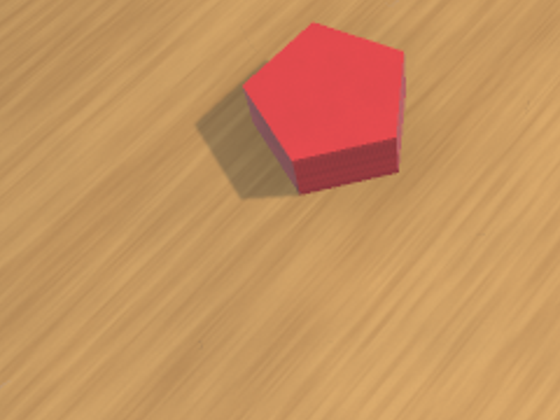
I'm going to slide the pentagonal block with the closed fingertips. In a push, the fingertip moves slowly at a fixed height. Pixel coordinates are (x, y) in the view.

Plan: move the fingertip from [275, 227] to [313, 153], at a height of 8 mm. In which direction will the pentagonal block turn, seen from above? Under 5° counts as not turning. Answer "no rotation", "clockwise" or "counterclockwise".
no rotation

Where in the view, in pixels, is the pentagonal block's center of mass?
[332, 108]

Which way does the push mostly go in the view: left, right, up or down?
up
